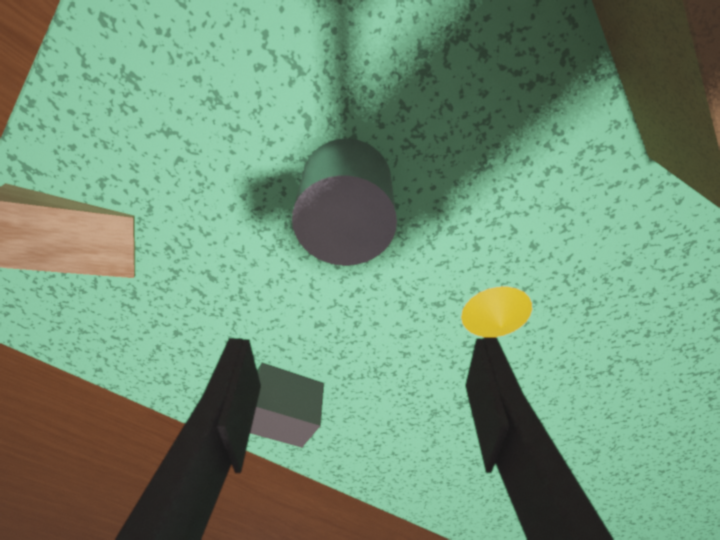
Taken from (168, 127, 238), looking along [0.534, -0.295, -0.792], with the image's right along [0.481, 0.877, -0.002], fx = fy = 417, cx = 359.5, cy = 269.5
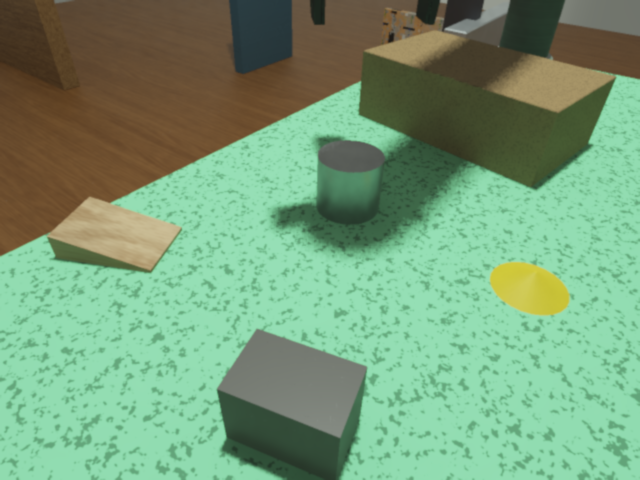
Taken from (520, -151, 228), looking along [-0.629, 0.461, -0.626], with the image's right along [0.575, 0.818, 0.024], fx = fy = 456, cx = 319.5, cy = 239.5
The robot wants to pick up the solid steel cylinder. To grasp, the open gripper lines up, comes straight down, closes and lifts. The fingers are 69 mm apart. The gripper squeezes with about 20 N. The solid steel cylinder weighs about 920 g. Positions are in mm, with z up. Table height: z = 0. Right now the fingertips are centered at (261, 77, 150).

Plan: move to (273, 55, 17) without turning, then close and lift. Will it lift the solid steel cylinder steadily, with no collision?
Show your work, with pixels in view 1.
Open fingertips: (283, 213) and (397, 212)
Their height above the table: 17 mm
Way in: clear.
The fingers overlap it by 33 mm from their tips.
Width at the pads: 54 mm
Once gripped, the pads press on it head-on.
Weight: about 920 g
Center of mass: (345, 201), 13 mm horizontally from the middle of where it's gripped
The pads can hold that.
Answer: Yes.

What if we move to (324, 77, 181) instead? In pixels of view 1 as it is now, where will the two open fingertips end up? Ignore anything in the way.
(351, 537) and (552, 537)

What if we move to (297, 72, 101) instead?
(316, 328) and (465, 328)
